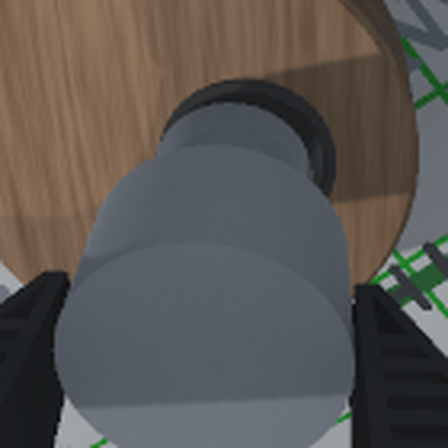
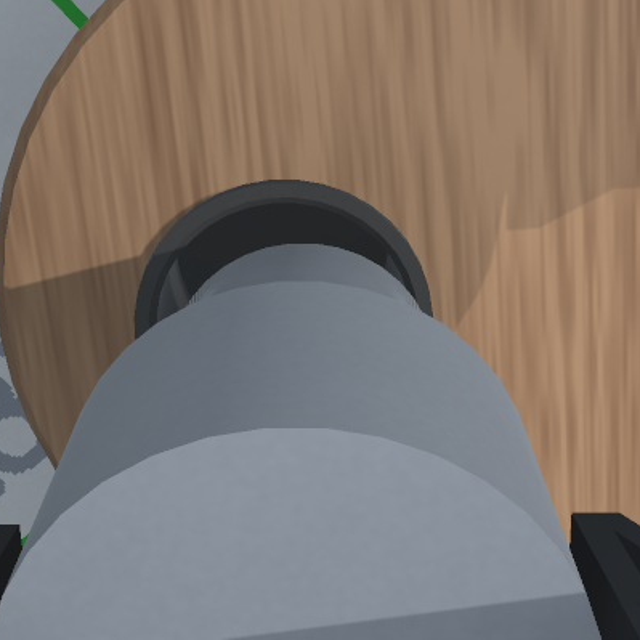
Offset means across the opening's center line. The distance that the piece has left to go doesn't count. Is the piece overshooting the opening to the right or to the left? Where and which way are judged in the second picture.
right
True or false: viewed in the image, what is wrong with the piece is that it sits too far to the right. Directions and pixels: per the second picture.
True
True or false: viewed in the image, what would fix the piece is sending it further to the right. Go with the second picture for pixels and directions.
False
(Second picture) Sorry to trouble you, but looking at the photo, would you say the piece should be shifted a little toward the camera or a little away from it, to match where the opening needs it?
toward
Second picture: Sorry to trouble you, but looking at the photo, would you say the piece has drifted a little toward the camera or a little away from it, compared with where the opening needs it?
away
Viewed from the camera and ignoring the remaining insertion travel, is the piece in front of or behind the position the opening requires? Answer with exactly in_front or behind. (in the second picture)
behind
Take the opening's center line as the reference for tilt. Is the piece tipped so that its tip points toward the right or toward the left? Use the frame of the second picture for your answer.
Its tip points toward the right.
